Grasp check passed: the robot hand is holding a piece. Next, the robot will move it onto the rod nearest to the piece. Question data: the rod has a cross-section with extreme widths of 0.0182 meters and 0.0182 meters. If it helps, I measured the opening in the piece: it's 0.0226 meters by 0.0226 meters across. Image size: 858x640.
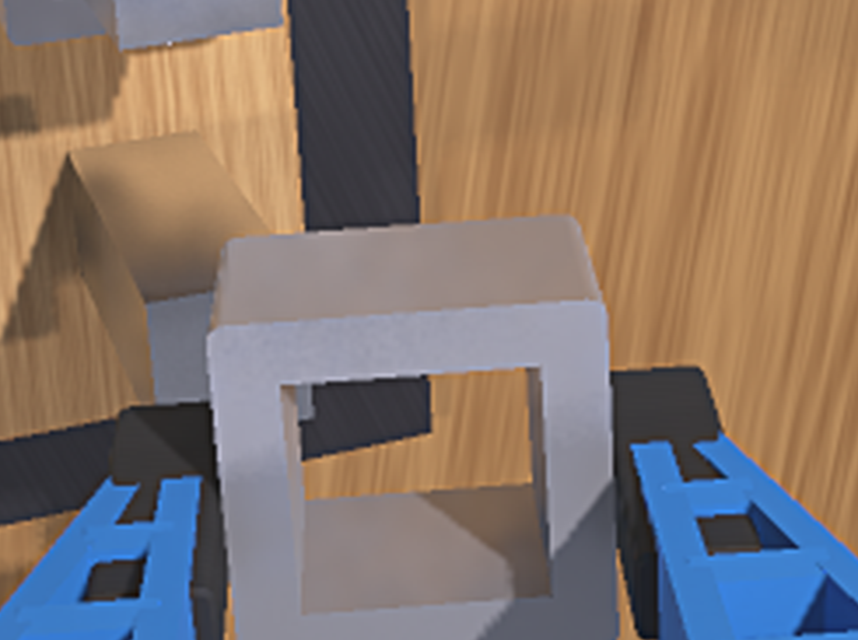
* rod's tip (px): (231, 362)
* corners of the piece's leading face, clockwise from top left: (219, 237), (579, 211), (593, 531), (250, 556)
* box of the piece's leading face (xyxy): [219, 211, 593, 556]
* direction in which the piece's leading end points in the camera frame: [-0.04, -0.28, 0.96]
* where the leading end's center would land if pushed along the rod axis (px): (310, 255)
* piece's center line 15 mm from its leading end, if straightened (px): (464, 458)
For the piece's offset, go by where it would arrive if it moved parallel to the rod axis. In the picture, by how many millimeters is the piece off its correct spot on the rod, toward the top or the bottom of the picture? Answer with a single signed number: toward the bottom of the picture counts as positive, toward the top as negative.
-12 mm
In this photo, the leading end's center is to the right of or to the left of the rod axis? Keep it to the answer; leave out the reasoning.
right
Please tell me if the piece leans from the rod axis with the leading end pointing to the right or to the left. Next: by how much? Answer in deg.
17 degrees right
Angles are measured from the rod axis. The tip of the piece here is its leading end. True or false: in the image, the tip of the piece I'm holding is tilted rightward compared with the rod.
True
